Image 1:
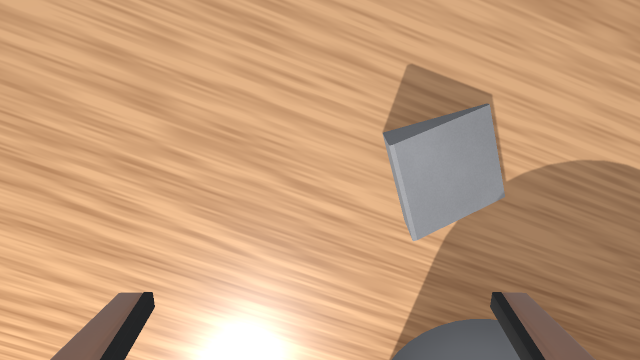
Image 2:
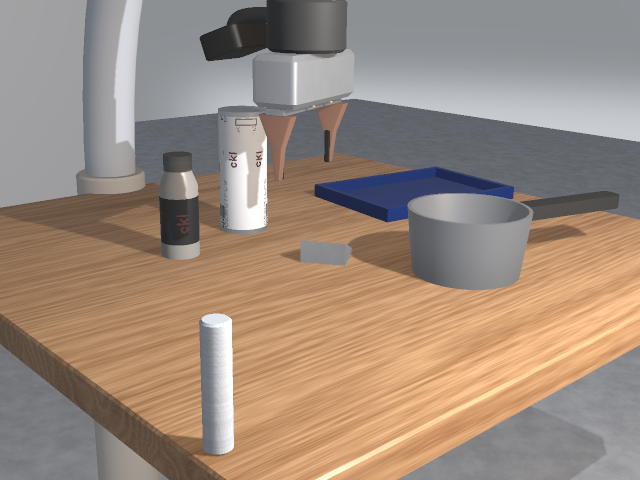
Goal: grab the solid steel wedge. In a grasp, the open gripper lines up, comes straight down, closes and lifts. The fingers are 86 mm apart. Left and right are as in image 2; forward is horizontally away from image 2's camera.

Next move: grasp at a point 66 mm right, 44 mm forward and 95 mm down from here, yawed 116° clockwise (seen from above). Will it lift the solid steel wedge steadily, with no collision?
No.
